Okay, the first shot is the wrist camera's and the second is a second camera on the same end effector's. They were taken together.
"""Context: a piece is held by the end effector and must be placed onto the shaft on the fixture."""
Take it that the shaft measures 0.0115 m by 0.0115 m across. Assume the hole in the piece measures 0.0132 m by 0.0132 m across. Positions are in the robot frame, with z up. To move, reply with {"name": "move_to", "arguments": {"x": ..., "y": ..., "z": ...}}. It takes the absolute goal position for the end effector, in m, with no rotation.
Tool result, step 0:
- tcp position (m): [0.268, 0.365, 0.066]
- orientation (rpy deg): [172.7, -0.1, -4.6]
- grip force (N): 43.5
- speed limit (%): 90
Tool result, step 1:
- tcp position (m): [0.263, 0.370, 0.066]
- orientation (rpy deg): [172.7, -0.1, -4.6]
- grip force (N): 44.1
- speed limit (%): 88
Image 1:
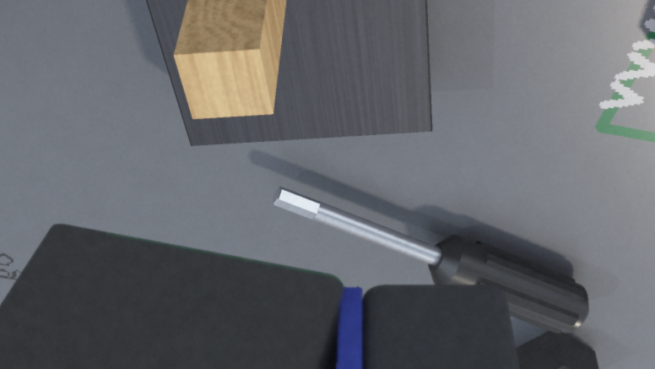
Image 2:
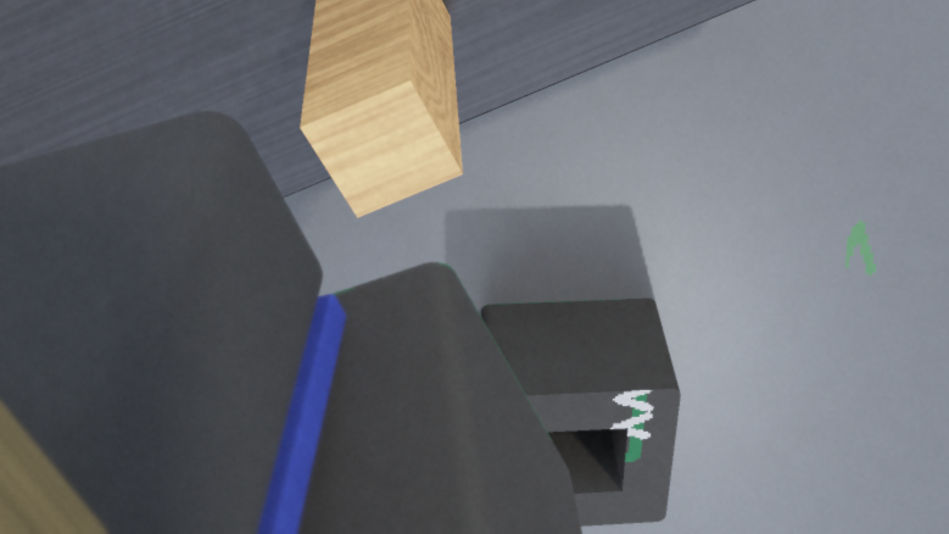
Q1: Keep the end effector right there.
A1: {"name": "move_to", "arguments": {"x": 0.263, "y": 0.370, "z": 0.066}}

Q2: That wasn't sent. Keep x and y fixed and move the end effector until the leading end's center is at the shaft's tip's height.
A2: {"name": "move_to", "arguments": {"x": 0.263, "y": 0.370, "z": 0.024}}
